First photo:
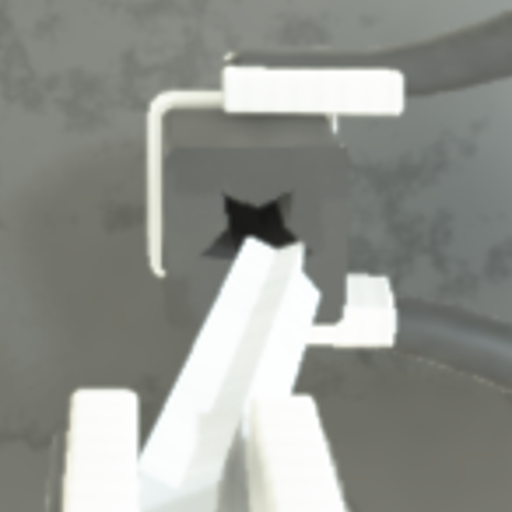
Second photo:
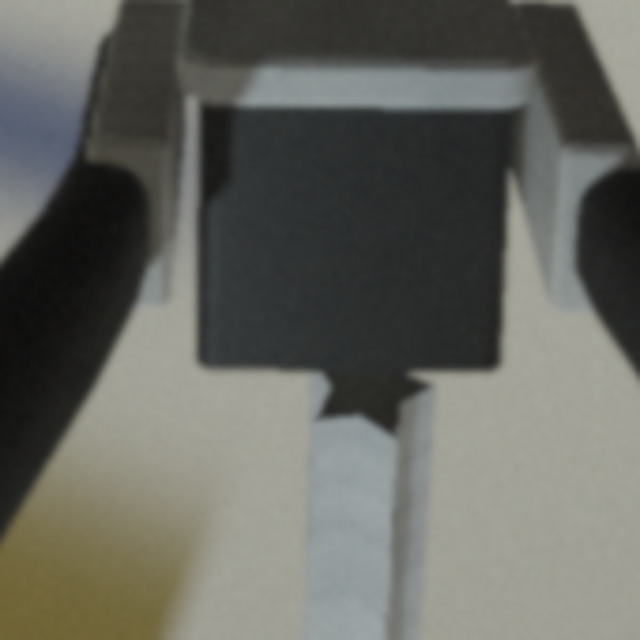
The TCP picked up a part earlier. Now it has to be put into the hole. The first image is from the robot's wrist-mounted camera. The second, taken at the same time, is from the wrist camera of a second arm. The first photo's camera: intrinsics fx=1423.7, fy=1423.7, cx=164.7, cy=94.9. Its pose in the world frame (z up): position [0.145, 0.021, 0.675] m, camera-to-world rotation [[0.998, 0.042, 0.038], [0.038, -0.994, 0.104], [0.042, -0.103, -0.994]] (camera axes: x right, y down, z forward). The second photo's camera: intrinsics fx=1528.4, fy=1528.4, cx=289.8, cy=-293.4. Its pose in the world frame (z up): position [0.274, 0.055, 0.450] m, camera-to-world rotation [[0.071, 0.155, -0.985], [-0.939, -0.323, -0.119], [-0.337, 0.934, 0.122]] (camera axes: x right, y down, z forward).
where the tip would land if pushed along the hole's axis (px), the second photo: [370, 301]
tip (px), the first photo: [274, 276]
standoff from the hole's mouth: 7 mm
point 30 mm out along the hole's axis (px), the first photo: [284, 335]

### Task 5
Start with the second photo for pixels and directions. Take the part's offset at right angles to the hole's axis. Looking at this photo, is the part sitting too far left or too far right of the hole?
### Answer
It's sitting too far right.

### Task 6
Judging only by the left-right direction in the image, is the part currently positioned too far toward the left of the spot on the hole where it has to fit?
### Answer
No
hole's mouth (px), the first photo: [256, 238]
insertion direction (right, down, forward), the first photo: [-0.03, -0.22, 0.98]
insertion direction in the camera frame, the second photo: [0.02, -0.99, -0.15]
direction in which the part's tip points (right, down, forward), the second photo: [0.01, -0.92, -0.38]
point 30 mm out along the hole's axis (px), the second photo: [332, 632]
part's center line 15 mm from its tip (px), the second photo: [362, 523]

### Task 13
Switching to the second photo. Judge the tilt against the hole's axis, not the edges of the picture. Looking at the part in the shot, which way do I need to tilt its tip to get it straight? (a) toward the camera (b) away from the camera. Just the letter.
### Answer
b

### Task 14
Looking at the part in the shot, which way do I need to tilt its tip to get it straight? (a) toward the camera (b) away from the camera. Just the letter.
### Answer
b
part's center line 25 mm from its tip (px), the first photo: [239, 365]
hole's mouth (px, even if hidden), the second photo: [342, 291]
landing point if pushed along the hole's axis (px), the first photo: [268, 255]
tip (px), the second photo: [368, 386]

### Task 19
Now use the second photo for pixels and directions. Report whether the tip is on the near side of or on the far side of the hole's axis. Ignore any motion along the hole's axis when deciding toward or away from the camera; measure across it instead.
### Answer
near side
